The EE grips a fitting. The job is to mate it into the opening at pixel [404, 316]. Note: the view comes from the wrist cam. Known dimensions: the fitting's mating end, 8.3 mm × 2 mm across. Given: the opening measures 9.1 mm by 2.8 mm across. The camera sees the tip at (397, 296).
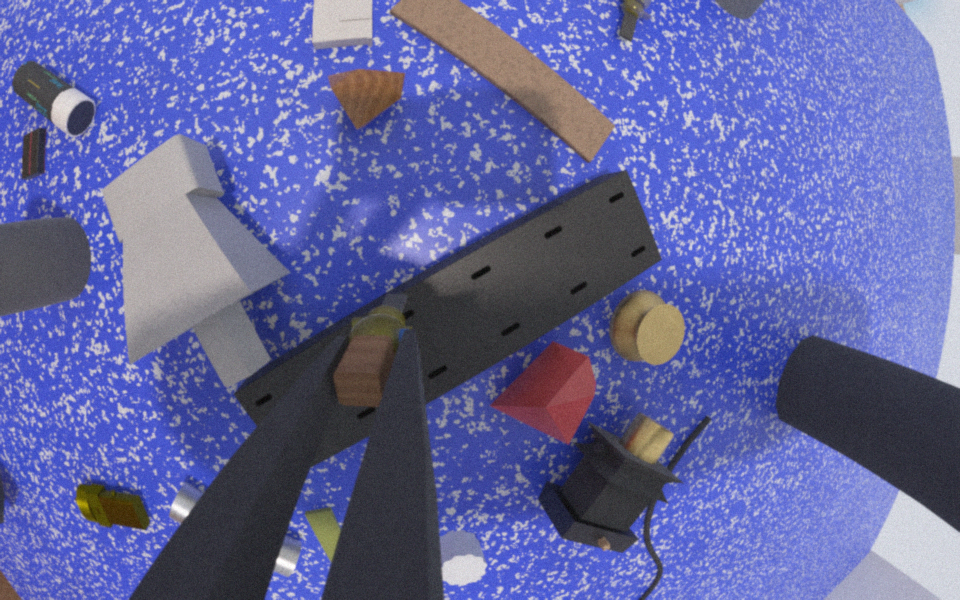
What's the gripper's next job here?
Swing the fitting's back end 11.8 degrees to the right and 13.1 degrees toward the top of the picture, pivoting on its tip. Roll it 26.4 degrees anticlockwise, as seen from its back end. Shift the fitting 2.7 mm to the right and 9.3 mm toward the bottom of the picture. Then slide it straight in.
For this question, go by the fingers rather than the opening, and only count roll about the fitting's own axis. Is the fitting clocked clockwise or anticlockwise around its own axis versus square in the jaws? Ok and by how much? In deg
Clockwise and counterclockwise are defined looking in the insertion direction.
clockwise, 6.3 degrees
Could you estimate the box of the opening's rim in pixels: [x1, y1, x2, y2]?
[393, 309, 414, 324]
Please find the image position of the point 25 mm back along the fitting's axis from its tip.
(384, 325)
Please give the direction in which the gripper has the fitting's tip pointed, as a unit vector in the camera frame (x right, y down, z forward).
[-0.01, -0.41, 0.91]
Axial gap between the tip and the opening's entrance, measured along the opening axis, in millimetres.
Can't tell exactly when looking along the axis: about 0 to 9 mm. A side view would settle it.
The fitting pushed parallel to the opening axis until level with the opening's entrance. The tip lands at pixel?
(396, 294)
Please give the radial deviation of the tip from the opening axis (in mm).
9.6 mm
